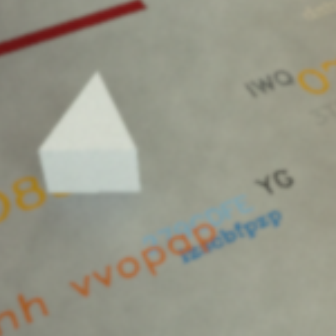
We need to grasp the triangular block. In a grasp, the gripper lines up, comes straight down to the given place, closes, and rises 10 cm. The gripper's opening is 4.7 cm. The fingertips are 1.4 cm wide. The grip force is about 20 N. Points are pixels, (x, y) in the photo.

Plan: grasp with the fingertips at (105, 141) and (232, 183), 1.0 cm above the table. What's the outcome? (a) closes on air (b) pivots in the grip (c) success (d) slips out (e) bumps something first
e
